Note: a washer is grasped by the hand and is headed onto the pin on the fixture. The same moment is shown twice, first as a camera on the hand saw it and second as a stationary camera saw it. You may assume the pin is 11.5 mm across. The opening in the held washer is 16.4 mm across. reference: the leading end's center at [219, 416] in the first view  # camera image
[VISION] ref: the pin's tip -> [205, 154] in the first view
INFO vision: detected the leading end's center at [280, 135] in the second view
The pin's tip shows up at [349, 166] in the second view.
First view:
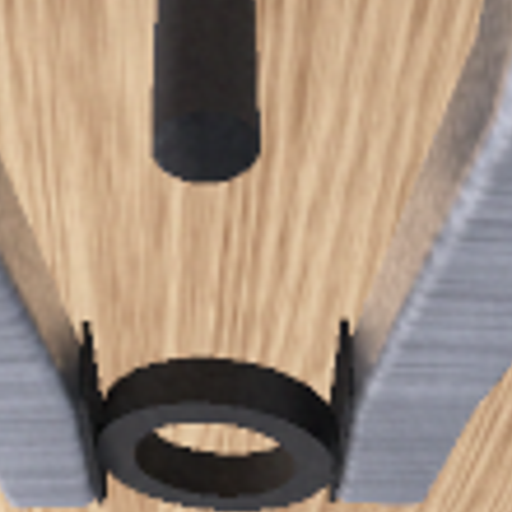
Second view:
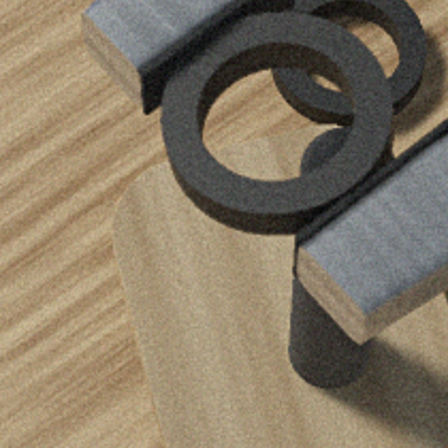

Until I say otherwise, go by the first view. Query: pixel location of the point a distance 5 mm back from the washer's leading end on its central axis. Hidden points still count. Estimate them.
[214, 459]

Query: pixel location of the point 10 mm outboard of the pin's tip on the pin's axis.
[205, 224]

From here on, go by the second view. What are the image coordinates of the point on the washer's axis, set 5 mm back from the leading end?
[275, 111]

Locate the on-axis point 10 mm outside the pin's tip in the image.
[353, 127]

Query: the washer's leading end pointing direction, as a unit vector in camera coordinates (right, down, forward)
[0.13, 0.52, 0.84]

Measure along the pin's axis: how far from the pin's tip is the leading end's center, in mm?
25.5 mm

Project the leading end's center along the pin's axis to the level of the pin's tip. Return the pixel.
[275, 235]

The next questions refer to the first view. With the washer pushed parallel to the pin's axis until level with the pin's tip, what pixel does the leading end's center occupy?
[217, 228]

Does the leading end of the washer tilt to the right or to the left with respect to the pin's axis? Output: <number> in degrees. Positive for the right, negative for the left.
5.9

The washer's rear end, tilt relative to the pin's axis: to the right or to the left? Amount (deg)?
5.9° left

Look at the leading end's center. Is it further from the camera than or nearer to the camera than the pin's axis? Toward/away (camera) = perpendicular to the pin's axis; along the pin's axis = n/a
further

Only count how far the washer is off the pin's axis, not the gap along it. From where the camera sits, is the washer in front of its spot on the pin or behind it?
behind

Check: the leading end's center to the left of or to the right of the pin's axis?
right

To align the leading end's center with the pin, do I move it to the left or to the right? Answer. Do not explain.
left

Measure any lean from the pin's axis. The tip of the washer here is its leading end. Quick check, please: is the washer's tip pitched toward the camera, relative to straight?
Yes

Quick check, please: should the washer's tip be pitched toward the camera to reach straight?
No
